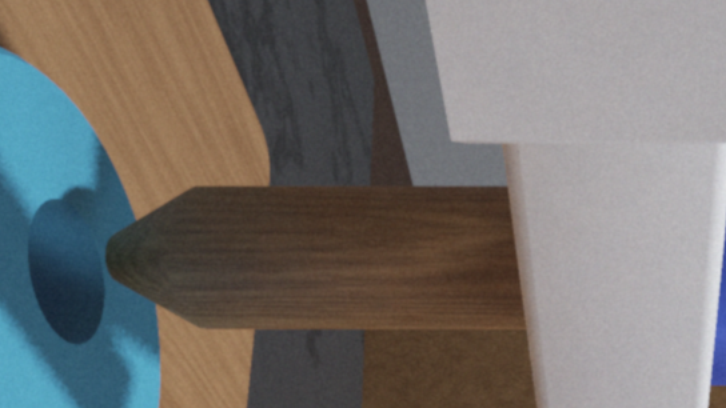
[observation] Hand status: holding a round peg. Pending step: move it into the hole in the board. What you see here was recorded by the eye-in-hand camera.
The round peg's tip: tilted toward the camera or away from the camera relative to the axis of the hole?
away
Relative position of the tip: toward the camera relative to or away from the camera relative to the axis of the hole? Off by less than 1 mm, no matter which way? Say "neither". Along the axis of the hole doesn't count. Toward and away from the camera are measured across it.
away
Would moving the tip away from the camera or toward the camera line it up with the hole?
toward
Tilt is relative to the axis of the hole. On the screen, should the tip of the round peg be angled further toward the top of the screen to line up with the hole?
No
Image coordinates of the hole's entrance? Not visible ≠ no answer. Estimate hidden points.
(69, 272)
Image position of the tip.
(118, 257)
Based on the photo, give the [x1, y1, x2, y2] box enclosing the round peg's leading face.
[105, 233, 131, 282]
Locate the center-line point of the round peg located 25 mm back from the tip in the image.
(274, 257)
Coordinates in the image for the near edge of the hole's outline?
(30, 276)
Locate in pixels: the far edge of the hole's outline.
(102, 268)
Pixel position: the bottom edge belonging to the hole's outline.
(82, 343)
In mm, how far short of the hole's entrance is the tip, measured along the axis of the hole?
7 mm
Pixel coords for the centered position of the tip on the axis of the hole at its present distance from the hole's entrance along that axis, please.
(114, 267)
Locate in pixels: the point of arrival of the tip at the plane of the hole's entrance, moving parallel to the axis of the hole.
(73, 262)
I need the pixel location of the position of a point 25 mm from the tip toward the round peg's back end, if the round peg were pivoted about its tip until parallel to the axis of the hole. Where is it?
(278, 241)
